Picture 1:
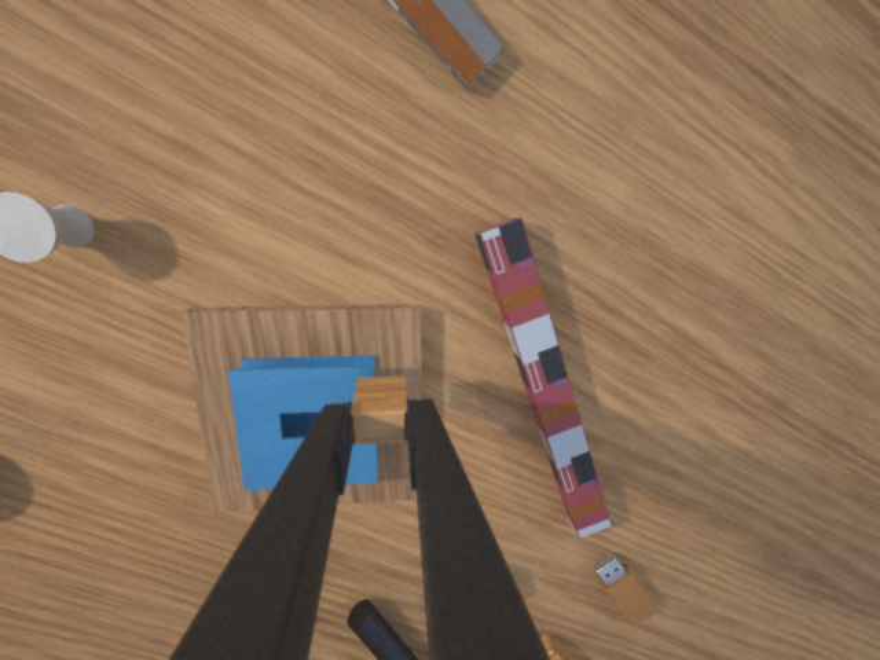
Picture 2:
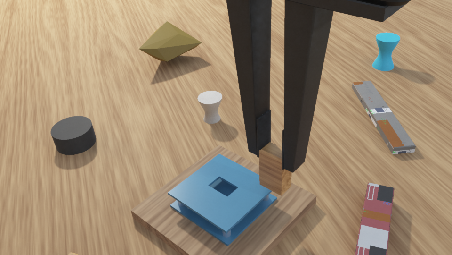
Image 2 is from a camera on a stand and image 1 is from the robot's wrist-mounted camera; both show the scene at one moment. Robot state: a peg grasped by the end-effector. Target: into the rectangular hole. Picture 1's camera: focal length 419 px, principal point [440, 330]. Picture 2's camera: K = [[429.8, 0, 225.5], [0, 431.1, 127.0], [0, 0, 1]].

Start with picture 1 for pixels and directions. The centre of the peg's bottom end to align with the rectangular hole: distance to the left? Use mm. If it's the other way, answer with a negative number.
24.2
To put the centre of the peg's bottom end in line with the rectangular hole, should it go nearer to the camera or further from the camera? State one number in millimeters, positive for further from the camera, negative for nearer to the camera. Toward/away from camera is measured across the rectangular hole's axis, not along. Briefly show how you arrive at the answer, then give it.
Picture 1: tip at [382, 389], rectangular hole at [303, 425]
Picture 2: tip at [275, 186], rectangular hole at [223, 186]
Let g be the gap along the axis, d the offset away from picture 1's camera, and s the offset to the right in picture 1
s ≈ 24.2 mm
In picture 1 it looks -20.7 mm out along the axis: 0.5 g + 0.86 d - 0.12 s = -20.7
In picture 2 it looks -3.0 mm out along the axis: 0.72 g - 0.32 d - 0.61 s = -3.0
Solving: g = 5.7 mm, d = -24.0 mm
So: 24.0
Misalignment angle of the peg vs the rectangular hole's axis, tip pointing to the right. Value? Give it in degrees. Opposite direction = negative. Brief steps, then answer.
Tip at [382, 389]
20 mm back along its center line: [380, 414]
If it were straight, that would be at [380, 414]
The difference has a component of 0.0 px to the left
At about 3.17 px/mm, that's 0.0 / 3.17 = 0.0 mm
Its tail end leans asin(0.0 / 20) = 0° that way
So: 0
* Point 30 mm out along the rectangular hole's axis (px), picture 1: [283, 472]
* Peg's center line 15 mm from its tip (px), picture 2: [275, 168]
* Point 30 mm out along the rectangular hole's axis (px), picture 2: [220, 150]
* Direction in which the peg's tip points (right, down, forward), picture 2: [0.06, 0.80, 0.59]
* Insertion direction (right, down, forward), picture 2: [0.06, 0.80, 0.59]
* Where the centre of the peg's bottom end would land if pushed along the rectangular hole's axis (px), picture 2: [275, 192]
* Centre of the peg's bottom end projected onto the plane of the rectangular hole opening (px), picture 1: [382, 383]
